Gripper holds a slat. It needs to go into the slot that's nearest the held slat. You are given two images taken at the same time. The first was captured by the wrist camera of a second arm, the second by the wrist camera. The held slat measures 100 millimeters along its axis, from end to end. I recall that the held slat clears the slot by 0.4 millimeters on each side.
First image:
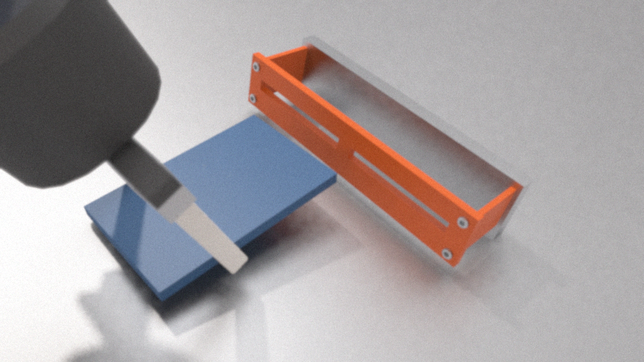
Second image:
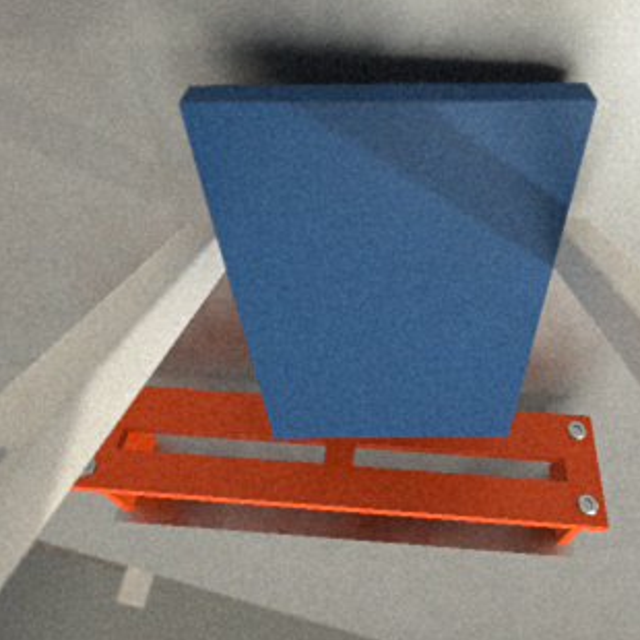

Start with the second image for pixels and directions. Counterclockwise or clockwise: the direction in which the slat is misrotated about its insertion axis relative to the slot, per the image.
counterclockwise

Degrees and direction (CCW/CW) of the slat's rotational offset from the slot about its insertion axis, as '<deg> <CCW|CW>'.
5 CCW

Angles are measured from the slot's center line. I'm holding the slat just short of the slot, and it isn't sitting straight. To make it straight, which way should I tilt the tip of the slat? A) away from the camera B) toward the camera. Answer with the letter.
A

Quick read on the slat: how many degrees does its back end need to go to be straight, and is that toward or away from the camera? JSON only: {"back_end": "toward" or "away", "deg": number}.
{"back_end": "toward", "deg": 8}
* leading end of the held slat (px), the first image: (293, 146)
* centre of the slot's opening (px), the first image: (297, 112)
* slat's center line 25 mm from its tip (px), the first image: (255, 169)
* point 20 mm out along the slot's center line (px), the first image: (269, 123)
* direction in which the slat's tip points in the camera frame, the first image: [0.72, -0.48, 0.50]
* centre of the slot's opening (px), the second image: (458, 461)
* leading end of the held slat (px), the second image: (390, 427)
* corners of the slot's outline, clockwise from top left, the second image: (354, 442), (564, 457), (567, 481), (351, 465)
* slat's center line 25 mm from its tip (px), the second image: (390, 374)
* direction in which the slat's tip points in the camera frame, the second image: [0.00, 0.75, 0.67]
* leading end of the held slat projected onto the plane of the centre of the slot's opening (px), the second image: (391, 454)
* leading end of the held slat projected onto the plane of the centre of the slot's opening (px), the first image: (322, 133)
